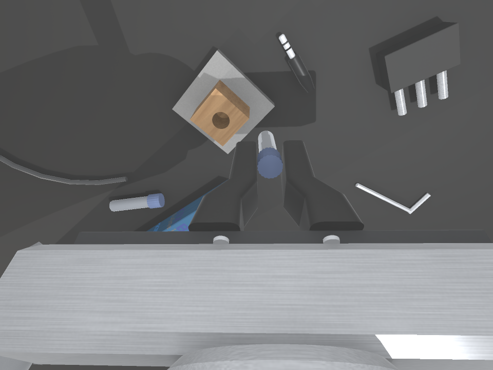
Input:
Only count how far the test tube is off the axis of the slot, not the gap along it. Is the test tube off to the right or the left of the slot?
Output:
It's off to the right.
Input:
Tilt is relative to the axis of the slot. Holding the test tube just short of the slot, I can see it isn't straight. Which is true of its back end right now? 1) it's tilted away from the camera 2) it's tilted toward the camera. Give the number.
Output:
2
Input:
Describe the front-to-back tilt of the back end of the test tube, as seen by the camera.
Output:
Leaning toward the camera
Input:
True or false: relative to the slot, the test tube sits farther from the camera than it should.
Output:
True
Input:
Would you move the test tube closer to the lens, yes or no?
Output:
Yes
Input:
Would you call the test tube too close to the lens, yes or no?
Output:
No
